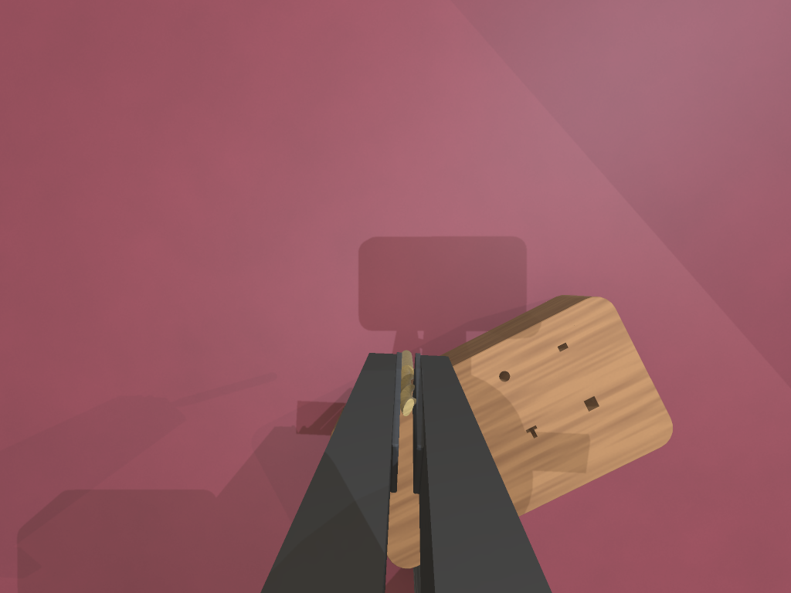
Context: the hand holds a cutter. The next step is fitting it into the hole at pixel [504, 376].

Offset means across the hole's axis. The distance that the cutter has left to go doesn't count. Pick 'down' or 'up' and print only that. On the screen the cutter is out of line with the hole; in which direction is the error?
up
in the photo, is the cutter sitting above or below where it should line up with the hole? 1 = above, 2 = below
1
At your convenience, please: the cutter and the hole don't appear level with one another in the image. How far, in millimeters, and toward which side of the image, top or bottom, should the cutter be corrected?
Toward the bottom, 10.5 mm
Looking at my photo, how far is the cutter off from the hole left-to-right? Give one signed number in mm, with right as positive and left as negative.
-38.8 mm
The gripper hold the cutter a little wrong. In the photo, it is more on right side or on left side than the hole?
Left side
